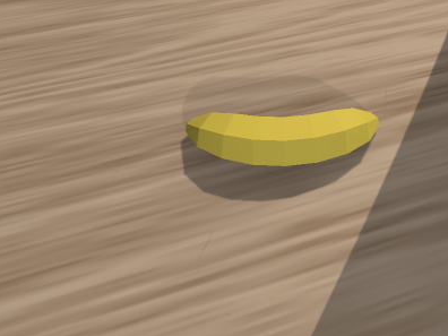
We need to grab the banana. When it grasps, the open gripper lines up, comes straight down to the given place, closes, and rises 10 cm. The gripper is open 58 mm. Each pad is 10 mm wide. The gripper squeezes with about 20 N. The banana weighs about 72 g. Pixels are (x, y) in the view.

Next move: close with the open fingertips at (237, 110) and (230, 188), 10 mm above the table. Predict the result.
It's held firmly, and lifts cleanly.
